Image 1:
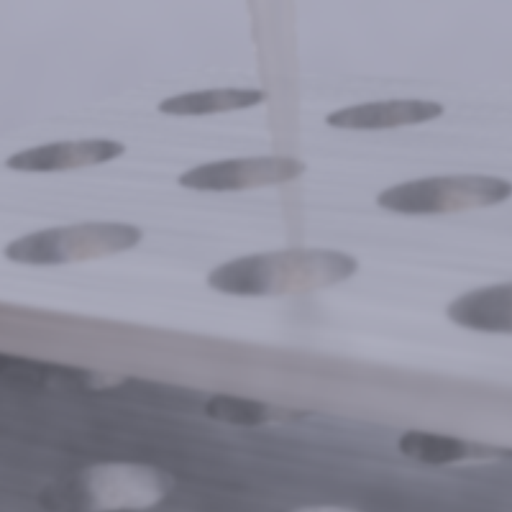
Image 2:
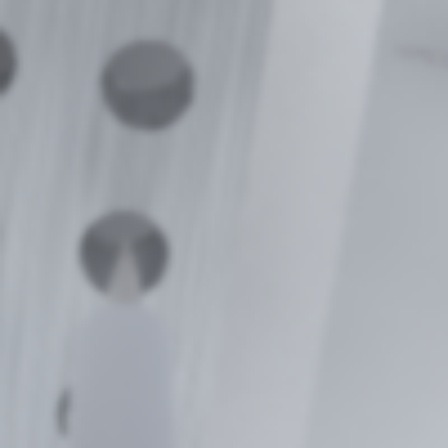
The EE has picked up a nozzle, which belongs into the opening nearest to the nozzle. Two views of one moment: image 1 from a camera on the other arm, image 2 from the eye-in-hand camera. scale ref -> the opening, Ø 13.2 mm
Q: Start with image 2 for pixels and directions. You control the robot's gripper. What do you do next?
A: It's lined up and straight, so slide it straight in.
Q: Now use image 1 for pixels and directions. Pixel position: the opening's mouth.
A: x=282, y=271
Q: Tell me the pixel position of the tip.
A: x=298, y=261
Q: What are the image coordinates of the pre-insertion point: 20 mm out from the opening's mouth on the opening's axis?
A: x=258, y=45
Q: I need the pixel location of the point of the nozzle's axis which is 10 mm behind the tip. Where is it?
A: x=286, y=148
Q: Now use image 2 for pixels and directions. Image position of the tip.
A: x=125, y=244
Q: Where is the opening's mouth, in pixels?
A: x=123, y=254
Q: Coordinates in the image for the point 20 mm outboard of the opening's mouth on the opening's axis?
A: x=123, y=296
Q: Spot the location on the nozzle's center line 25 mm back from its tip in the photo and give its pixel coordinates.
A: x=125, y=297
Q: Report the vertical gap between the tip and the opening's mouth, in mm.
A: 1.2 mm
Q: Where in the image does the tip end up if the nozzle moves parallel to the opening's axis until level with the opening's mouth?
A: x=126, y=242
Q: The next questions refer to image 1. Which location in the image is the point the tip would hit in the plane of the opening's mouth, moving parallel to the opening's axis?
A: x=299, y=274
